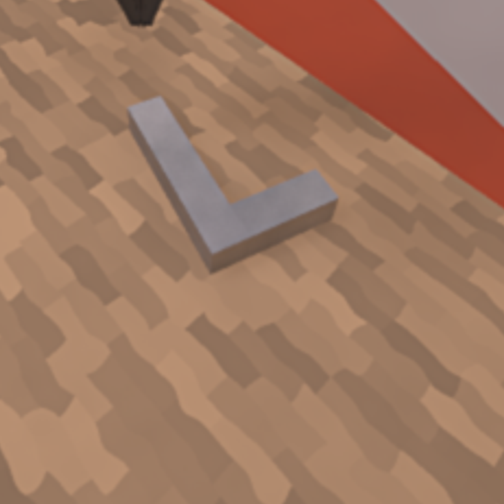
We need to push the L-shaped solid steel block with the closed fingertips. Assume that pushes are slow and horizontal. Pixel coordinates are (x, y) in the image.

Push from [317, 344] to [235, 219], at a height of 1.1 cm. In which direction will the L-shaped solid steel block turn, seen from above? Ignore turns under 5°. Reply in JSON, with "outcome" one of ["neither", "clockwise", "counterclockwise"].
{"outcome": "neither"}
